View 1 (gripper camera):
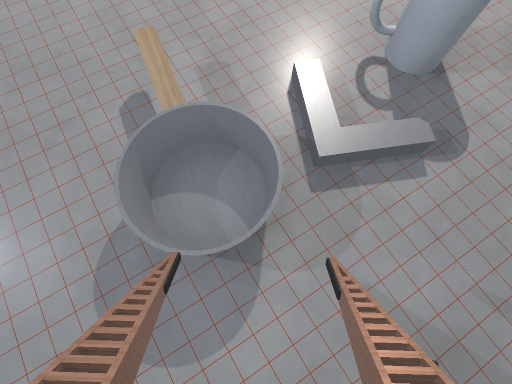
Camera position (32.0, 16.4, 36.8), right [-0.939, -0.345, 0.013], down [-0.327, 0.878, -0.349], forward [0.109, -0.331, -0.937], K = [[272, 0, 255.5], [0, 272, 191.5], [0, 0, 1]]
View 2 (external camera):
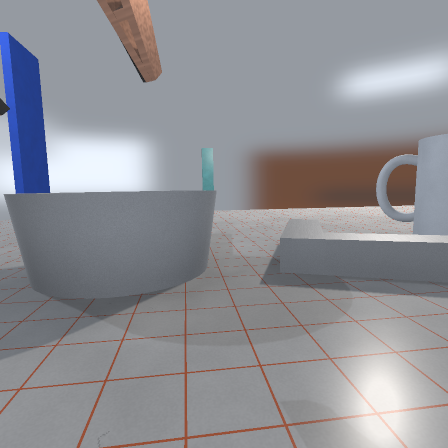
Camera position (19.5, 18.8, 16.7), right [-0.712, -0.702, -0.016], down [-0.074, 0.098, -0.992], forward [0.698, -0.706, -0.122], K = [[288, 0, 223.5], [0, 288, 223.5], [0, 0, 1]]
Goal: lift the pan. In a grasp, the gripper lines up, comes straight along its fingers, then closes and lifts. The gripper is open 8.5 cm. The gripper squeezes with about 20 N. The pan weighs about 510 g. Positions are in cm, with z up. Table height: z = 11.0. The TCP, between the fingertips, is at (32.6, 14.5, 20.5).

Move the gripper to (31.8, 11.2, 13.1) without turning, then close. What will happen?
A finger hits the pan on the way in.
